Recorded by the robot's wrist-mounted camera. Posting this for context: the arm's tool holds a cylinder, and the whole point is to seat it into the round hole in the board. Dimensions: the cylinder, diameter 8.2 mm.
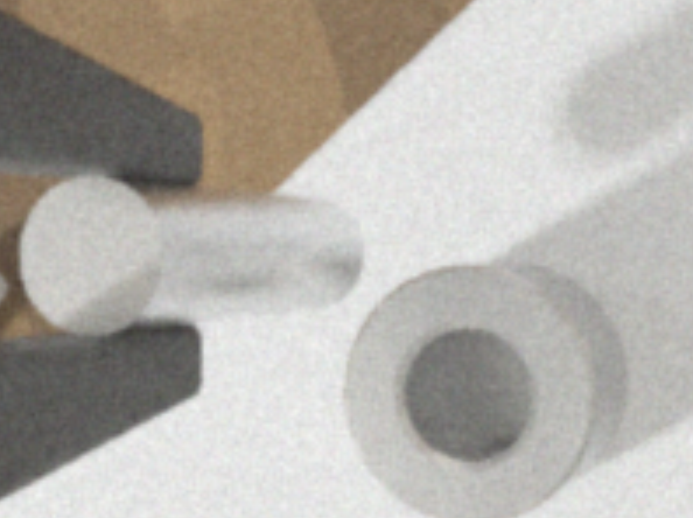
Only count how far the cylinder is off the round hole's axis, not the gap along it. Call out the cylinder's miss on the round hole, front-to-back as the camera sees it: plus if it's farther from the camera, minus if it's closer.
+9.9 mm
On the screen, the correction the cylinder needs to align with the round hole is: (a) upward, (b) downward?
(b) downward
